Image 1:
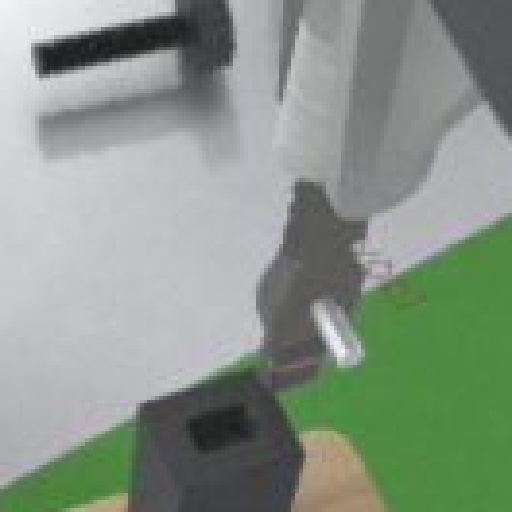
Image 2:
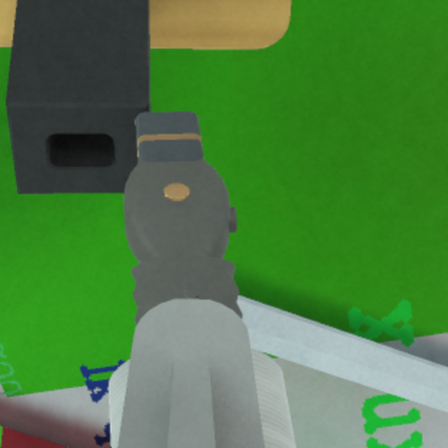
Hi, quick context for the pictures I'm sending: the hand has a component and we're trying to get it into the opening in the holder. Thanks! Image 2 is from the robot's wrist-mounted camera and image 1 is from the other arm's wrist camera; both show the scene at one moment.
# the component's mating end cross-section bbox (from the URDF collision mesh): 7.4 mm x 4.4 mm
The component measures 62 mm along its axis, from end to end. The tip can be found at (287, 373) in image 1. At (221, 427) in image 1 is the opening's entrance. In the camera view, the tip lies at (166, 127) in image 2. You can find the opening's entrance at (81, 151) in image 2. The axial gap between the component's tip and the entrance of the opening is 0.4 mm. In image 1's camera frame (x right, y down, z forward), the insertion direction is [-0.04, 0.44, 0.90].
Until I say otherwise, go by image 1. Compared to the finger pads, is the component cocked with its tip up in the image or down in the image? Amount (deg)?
Down, 4°
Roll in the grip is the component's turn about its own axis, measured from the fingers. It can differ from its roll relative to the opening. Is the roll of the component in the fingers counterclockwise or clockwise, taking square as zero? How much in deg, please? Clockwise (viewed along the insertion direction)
0°
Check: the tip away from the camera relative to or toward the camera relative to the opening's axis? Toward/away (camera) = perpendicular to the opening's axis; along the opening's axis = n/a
Away
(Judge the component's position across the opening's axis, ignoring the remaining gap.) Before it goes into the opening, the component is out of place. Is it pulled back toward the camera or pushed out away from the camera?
Pushed out
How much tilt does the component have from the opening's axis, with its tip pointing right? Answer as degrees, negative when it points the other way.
-1
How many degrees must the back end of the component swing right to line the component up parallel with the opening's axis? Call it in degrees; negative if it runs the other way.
-1
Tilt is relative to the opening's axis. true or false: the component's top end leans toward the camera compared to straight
false
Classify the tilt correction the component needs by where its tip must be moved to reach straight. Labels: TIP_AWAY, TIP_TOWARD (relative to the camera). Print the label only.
TIP_AWAY
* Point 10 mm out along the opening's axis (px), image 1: (229, 385)
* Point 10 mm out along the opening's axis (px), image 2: (78, 205)
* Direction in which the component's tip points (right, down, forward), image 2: [-0.14, -0.73, 0.67]
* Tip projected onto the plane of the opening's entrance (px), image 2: (166, 124)
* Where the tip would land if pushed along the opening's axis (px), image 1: (286, 375)
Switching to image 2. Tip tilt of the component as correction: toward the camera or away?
As correction, the tip should be tilted 3° toward the camera.
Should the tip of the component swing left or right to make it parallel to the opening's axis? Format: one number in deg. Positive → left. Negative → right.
-3
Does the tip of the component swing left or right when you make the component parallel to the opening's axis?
Right
